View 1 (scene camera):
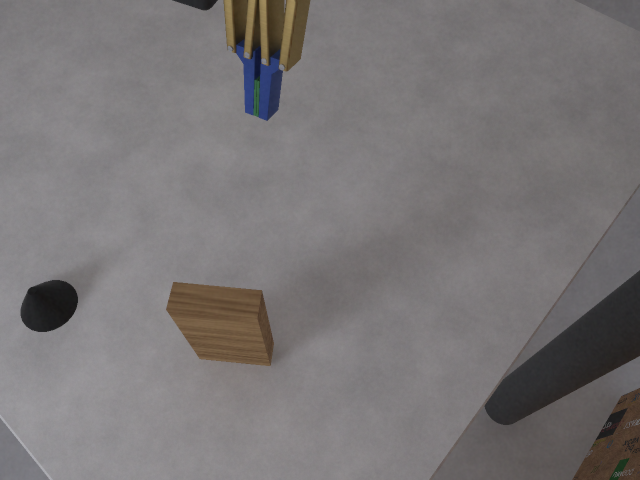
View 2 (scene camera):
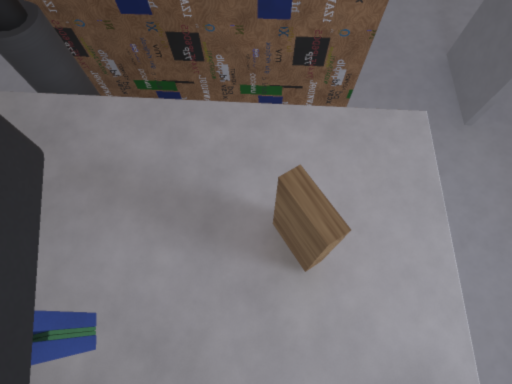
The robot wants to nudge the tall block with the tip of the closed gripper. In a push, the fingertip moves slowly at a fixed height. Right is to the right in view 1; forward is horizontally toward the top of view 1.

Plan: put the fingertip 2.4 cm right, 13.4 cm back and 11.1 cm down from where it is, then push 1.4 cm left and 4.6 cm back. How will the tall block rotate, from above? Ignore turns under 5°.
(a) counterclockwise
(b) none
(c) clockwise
c
